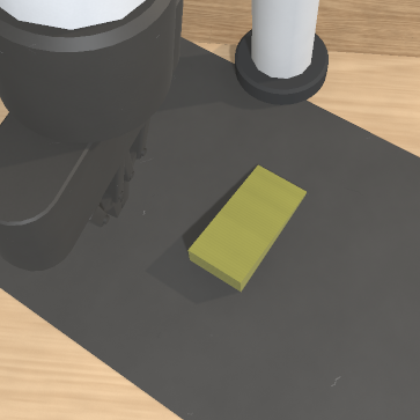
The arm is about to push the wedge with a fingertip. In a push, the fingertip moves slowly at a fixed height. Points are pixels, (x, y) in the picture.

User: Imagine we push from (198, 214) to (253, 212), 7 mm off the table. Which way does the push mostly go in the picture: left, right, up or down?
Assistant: right

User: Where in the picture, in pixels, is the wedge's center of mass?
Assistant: (241, 234)

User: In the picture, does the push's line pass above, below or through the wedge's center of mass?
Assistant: Above it

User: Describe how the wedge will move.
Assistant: It slides, and turns clockwise by about 20° (seen from above).
